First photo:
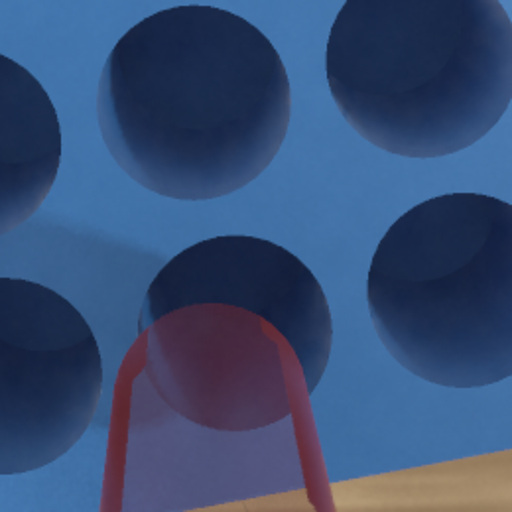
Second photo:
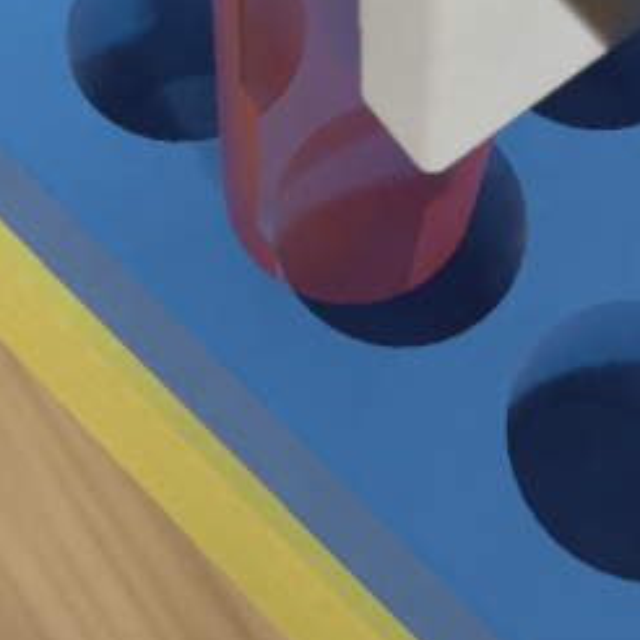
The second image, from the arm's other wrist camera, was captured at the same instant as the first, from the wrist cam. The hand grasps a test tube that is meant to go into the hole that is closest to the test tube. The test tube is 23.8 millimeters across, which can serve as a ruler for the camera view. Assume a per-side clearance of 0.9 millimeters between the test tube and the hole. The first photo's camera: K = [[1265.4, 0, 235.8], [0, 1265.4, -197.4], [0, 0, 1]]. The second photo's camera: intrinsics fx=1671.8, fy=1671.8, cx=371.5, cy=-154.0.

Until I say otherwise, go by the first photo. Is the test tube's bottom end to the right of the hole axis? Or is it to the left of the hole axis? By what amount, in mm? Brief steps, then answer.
Tip at [210, 397], hole at [234, 333]
Gap along the axis ≈ 9.5 mm
Pushed straight in, it lands at [210, 364]
Its miss has a component of 25.2 px left
Scale that way ≈ 7.64 px/mm
Offset = 25.2 / 7.64 = 3.3 mm
Answer: Left, 3.3 mm
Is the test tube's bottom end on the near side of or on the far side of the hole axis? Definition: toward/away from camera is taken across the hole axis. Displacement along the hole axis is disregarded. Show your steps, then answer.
The first photo: tip at [210, 397], hole at [234, 333]
The second photo: tip at [348, 182], hole at [400, 219]
Let g be the gap along the axis, d the offset away from the first photo's camera, and s the offset to the right in the first photo
s ≈ -3.3 mm
In the first photo it looks 7.2 mm out along the axis: 0.37 g + 0.93 d + 0.02 s = 7.2
In the second photo it looks 2.9 mm out along the axis: 0.35 g - 0.65 d - 0.67 s = 2.9
Solving: g = 9.5 mm, d = 4.0 mm
Answer: Far side
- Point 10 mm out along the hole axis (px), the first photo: [236, 366]
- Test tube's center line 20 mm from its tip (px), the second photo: [359, 96]
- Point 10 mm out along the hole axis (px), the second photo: [403, 182]
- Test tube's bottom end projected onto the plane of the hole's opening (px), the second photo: [347, 218]
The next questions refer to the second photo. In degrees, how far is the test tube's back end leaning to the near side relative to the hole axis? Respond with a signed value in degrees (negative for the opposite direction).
0
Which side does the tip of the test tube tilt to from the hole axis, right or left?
Left
